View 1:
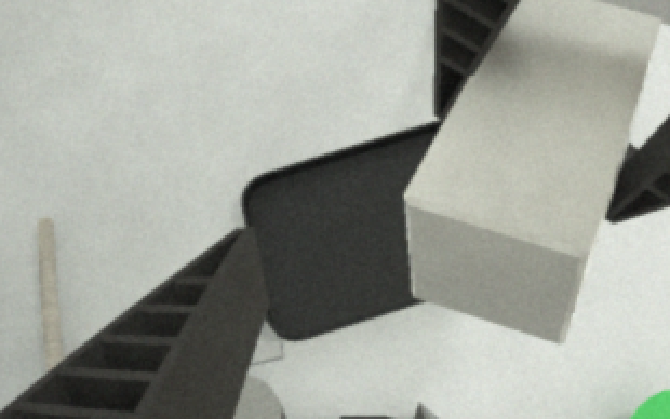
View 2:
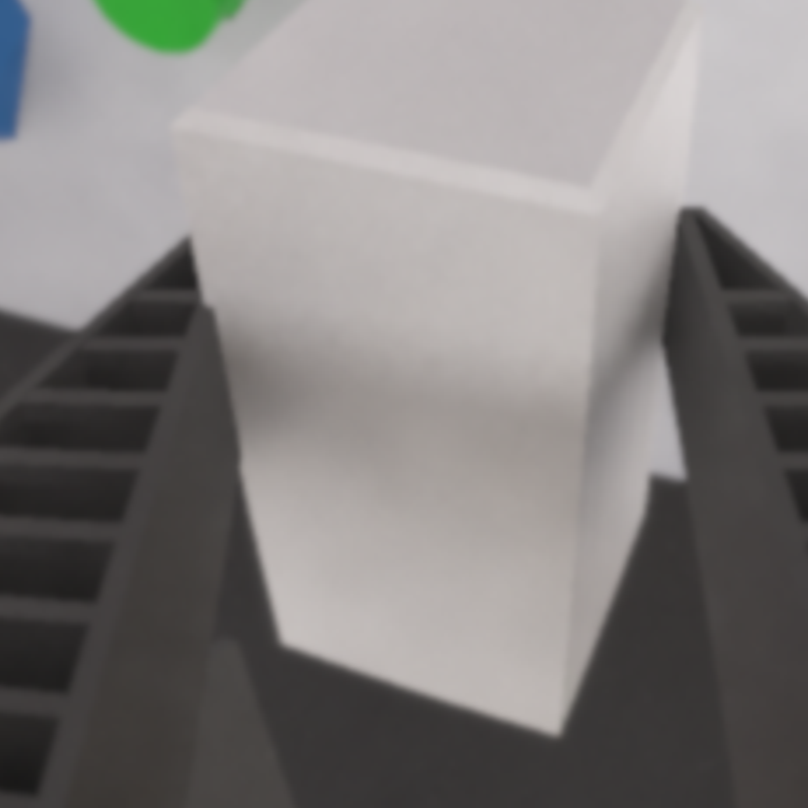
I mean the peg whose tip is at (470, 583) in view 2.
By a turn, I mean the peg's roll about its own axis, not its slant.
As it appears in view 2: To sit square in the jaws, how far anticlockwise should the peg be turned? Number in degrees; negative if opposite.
22
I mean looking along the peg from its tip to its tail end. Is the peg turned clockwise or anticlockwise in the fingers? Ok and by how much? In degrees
22° anticlockwise
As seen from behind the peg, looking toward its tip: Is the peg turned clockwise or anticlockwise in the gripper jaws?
Clockwise
